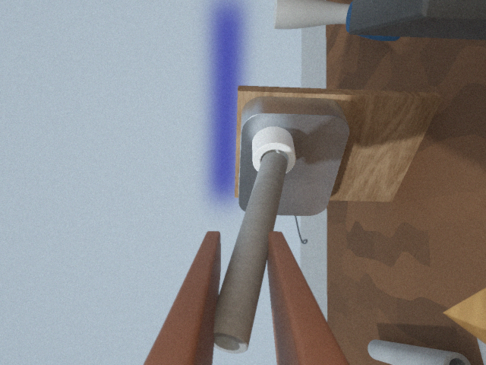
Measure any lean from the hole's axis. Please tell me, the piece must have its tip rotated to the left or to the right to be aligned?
To the left.
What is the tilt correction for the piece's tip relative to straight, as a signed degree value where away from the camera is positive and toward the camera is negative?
-4.3°
